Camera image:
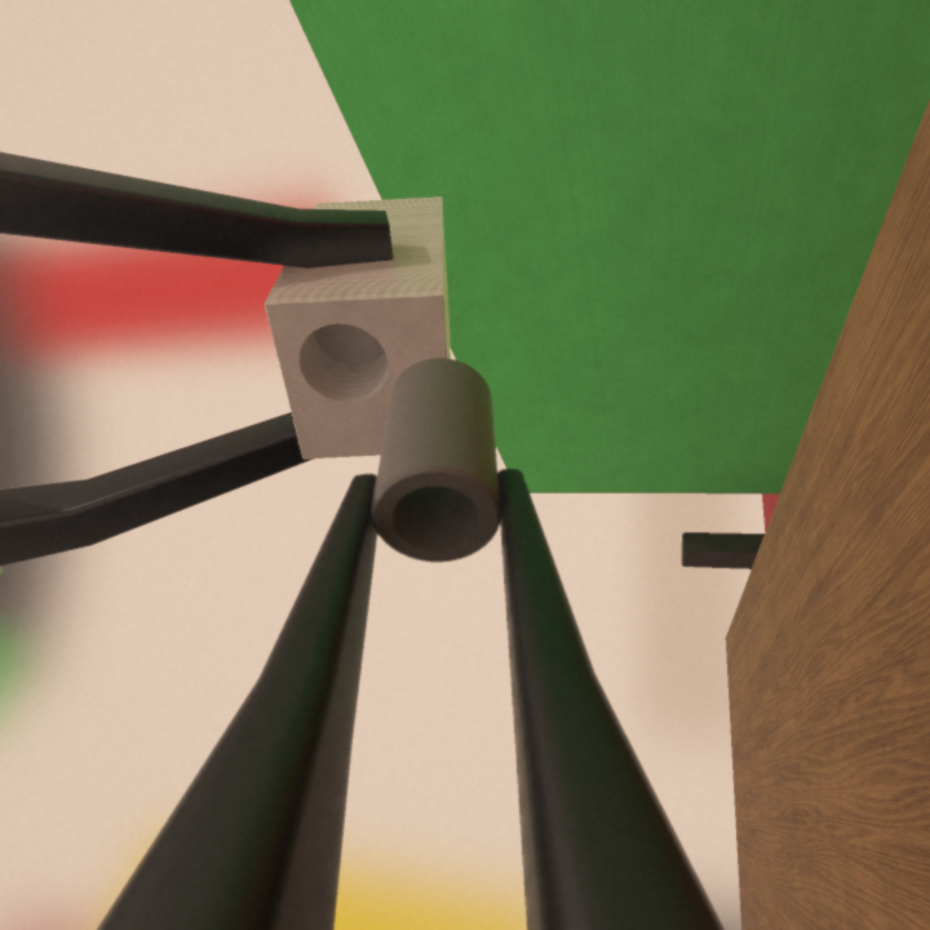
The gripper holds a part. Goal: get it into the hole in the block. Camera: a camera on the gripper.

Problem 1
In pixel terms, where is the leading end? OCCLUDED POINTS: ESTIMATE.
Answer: (441, 403)

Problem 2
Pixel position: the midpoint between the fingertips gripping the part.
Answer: (438, 486)

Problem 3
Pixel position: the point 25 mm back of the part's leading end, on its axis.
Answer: (436, 501)

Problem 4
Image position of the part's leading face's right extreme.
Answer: (491, 411)

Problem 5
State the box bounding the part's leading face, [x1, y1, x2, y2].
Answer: [390, 358, 491, 444]

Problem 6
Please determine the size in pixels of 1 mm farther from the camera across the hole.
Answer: 4.4

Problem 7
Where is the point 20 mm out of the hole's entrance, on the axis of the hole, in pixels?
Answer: (329, 421)

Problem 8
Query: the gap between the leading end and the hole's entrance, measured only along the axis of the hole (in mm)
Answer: 21 mm

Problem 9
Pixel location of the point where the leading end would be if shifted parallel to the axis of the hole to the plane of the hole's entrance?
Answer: (441, 344)

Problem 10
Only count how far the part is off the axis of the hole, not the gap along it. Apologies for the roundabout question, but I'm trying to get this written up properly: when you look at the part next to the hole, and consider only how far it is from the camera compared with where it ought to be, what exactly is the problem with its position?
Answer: It's too close to the camera

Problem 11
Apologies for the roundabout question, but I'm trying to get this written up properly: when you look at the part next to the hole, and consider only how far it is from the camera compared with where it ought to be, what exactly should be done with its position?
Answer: Move it farther from the camera

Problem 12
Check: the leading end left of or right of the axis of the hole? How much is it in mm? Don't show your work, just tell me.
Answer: Right, 18 mm

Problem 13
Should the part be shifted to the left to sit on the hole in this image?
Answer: Yes

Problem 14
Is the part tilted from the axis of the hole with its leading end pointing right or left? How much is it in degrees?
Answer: Right, 1 degree
